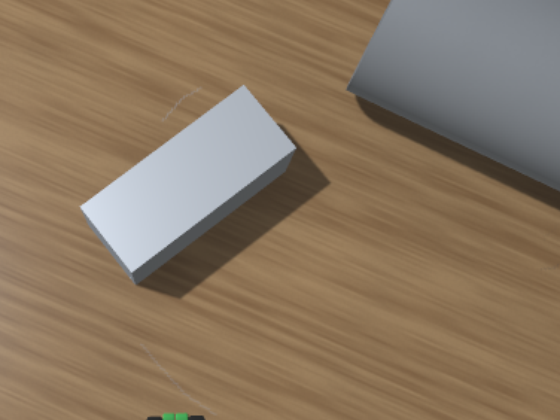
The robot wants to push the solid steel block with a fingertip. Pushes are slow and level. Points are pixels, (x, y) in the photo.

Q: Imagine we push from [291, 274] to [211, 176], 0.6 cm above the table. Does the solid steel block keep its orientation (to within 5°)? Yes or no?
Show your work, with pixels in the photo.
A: In the photo, it goes mostly up.
The center of mass is at [187, 188].
The push's line passes right of the center of mass.
Pushing up, right of the center of mass, turns it counterclockwise.
Answer: No
